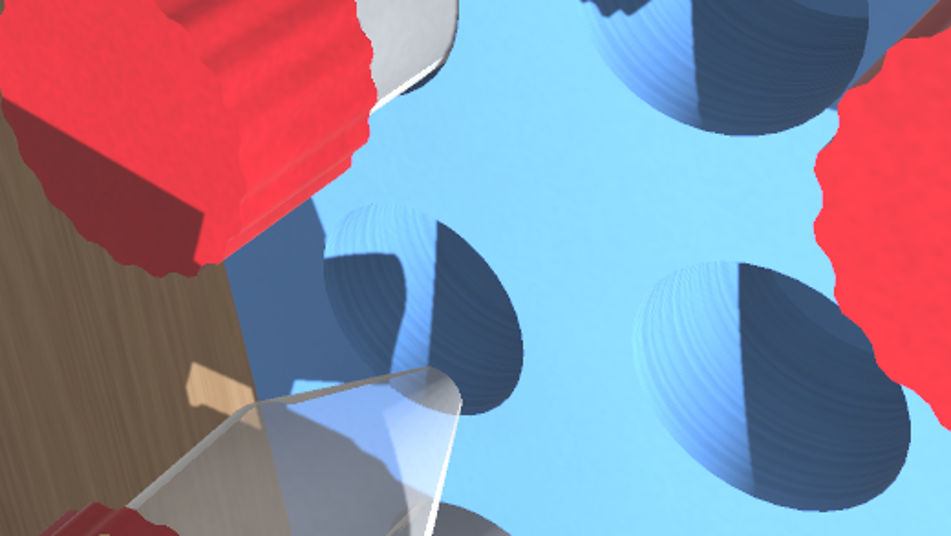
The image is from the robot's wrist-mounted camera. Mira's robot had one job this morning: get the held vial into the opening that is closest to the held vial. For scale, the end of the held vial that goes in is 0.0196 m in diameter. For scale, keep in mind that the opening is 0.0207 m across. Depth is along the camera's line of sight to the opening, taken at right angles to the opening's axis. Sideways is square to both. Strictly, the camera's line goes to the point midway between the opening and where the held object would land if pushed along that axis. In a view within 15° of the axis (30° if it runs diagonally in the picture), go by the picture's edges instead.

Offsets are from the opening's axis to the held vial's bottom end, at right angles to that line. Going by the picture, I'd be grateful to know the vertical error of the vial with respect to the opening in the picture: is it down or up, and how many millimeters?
Down, 6.0 mm
